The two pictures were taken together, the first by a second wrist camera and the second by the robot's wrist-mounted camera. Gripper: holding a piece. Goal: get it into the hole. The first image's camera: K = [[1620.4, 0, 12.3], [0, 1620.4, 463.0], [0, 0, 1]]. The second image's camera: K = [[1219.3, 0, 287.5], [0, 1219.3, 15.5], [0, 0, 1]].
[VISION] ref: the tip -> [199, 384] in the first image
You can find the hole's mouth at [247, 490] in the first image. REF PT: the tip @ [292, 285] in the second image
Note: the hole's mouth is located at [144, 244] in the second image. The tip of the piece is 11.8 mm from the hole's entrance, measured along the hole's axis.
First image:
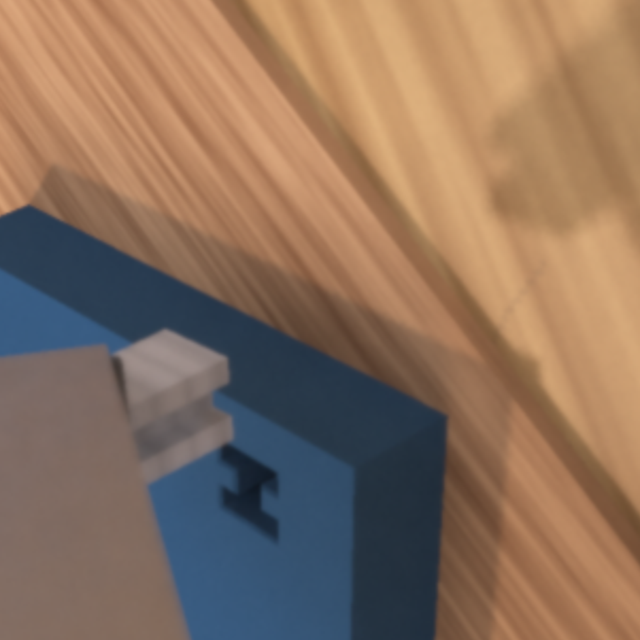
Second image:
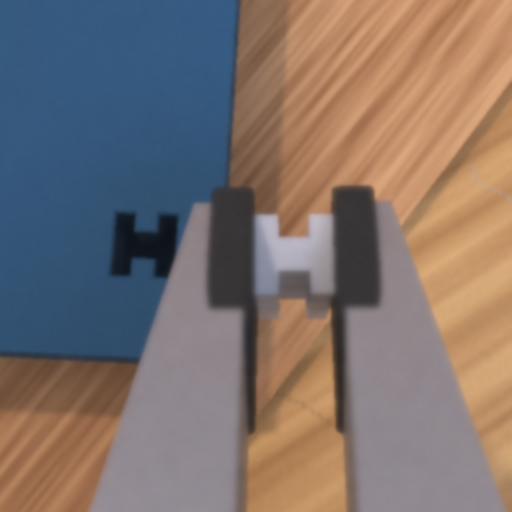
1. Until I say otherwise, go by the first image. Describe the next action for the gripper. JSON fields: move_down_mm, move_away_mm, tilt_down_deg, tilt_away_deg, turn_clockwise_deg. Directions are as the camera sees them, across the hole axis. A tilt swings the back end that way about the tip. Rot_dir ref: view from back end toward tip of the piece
{"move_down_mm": 12.5, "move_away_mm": 19.8, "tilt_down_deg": 0, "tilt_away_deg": 0, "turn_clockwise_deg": 3}
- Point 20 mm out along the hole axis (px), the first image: [110, 565]
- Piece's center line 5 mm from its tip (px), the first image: [161, 403]
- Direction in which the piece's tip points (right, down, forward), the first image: [0.81, -0.40, 0.44]
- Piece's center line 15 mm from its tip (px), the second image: [293, 270]
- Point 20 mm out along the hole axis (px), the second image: [129, 221]
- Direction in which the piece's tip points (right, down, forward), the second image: [-0.01, 0.34, 0.94]
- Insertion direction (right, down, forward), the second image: [-0.01, 0.34, 0.94]
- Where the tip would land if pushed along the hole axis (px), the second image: [291, 295]
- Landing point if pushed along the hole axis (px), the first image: [285, 341]
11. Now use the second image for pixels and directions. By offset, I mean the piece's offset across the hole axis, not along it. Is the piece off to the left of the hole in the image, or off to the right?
It's off to the right.
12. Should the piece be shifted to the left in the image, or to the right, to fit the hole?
It should be shifted to the left.
